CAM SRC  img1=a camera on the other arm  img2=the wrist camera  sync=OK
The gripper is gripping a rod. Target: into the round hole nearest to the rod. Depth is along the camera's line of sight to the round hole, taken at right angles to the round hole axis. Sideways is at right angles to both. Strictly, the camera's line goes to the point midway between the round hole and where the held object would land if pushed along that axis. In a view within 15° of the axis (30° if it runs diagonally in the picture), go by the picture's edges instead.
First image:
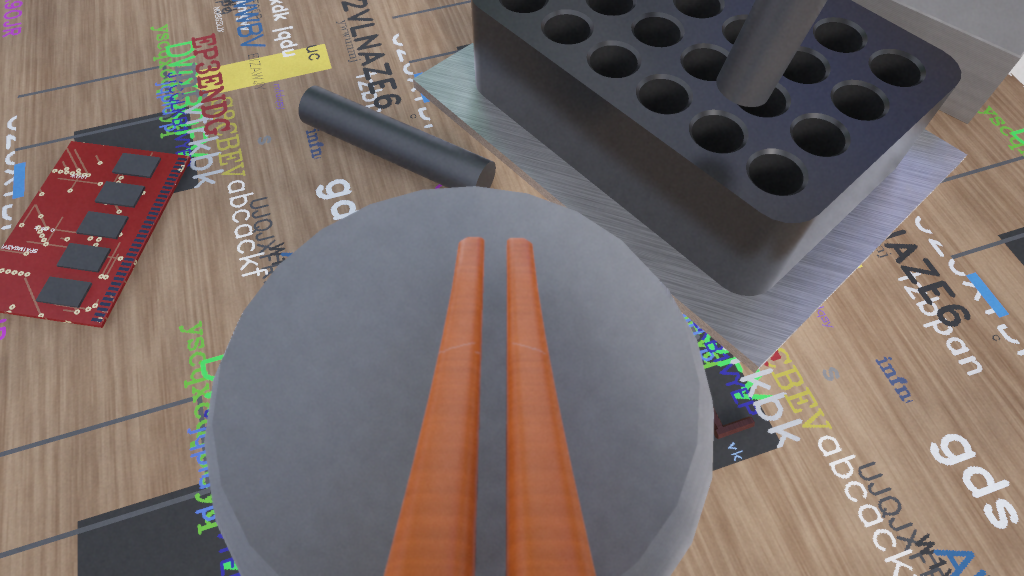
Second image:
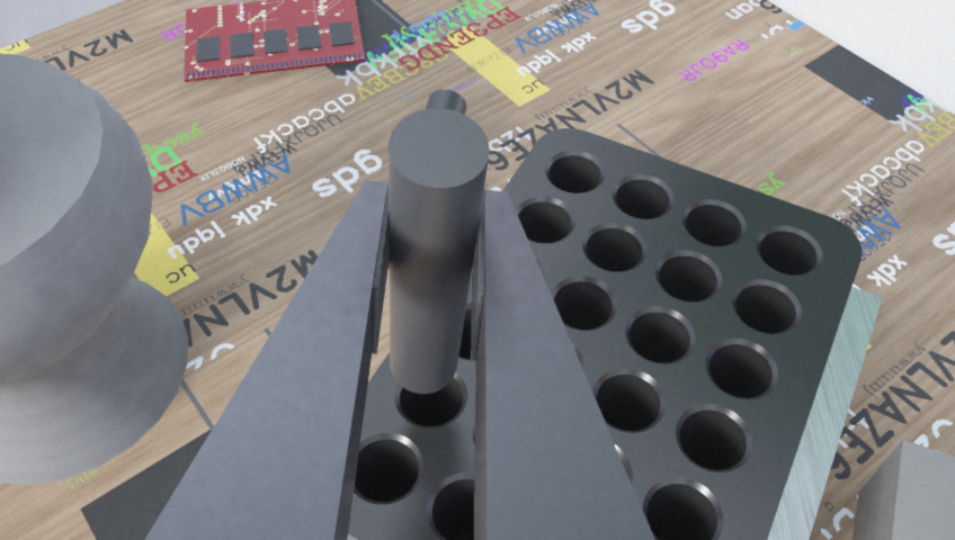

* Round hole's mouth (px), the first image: [718, 131]
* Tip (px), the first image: [742, 87]
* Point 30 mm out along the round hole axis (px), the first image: [748, 52]
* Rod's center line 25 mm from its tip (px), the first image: [785, 10]
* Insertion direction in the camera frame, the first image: [0.00, 0.51, 0.86]
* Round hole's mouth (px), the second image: [431, 395]
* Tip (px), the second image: [423, 362]
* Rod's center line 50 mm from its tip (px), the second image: [432, 246]
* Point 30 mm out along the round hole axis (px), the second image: [425, 327]
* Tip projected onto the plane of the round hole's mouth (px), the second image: [427, 402]
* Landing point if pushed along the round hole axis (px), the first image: [724, 134]
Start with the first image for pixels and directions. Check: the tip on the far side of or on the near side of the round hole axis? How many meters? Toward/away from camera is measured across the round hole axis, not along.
Near side, 0.0007 m
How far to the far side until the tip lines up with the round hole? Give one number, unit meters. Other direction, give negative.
0.0007
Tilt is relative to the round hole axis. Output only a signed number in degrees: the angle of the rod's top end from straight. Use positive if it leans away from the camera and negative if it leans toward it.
5
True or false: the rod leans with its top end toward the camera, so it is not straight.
False
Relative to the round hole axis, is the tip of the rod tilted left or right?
Left
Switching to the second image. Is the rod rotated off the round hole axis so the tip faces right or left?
Left
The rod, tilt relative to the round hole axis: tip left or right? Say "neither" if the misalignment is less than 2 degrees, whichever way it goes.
Left
